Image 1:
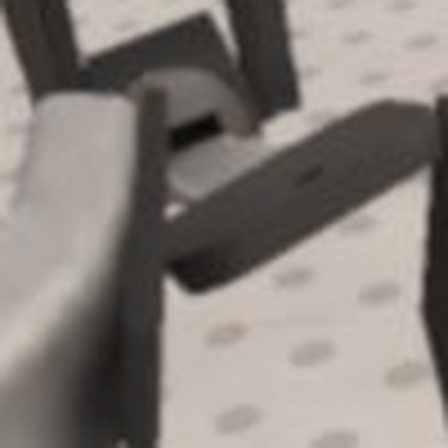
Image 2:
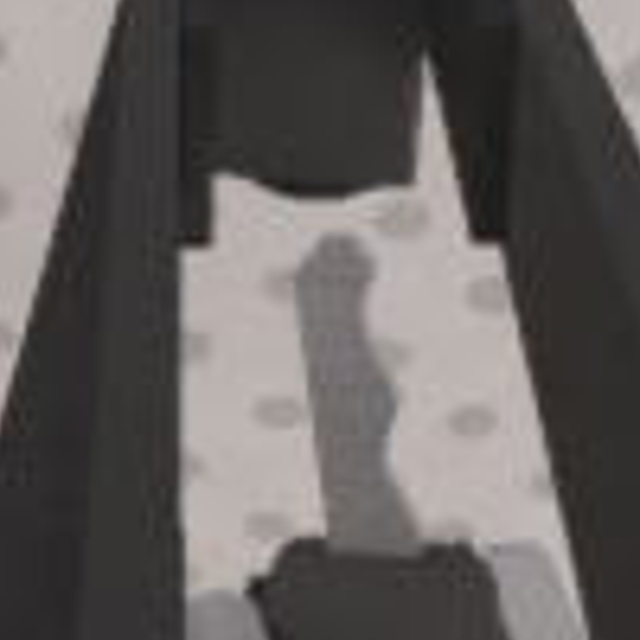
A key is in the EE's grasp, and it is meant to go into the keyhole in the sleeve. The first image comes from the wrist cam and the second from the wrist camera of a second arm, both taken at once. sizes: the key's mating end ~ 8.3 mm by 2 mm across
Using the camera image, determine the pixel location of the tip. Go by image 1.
(204, 156)
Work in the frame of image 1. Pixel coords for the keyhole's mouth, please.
(179, 137)
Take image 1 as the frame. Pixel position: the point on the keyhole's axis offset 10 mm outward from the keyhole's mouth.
(186, 161)
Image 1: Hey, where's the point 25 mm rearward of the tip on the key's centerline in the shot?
(249, 174)
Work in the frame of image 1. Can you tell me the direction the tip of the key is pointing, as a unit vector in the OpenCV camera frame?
[-0.16, 0.00, 0.99]
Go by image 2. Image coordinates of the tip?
(337, 238)
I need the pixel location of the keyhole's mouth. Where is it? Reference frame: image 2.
(317, 147)
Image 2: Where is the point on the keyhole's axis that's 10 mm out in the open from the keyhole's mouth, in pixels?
(316, 242)
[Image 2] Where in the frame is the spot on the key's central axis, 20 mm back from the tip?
(362, 434)
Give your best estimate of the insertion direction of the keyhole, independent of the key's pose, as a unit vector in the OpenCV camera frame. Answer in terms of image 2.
[-0.02, -0.84, -0.54]
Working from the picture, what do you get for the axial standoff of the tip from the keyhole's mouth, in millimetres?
9.6
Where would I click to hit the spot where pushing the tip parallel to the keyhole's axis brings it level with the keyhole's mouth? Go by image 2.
(339, 147)
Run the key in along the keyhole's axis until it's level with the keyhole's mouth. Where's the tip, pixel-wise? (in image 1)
(197, 133)
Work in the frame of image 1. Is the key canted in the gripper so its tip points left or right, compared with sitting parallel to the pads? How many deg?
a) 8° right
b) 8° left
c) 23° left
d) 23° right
b
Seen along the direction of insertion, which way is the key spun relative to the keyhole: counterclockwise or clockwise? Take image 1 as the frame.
It's spun counterclockwise.
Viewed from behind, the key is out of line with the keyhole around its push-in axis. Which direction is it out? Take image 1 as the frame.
Counterclockwise
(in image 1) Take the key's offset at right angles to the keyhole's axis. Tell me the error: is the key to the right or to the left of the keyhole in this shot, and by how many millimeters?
To the right, 1.8 millimeters
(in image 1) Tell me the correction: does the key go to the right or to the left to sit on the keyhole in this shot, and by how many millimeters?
To the left, 1.8 millimeters
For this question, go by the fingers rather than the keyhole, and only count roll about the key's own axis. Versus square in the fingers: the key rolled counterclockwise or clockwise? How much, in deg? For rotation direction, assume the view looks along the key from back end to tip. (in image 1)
31° counterclockwise
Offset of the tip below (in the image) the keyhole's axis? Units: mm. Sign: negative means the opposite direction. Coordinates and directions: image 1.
-0.4
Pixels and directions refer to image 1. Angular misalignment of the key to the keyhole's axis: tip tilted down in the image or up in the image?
Down
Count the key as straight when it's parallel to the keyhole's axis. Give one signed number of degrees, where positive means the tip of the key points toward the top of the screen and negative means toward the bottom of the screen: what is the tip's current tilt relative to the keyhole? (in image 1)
-10
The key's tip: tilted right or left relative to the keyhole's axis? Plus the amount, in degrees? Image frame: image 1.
4° left
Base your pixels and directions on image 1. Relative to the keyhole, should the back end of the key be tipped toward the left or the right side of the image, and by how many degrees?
Toward the left side, 4 degrees
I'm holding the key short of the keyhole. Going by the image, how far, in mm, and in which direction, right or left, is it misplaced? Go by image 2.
1.8 mm, right
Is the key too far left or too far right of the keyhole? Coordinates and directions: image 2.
right
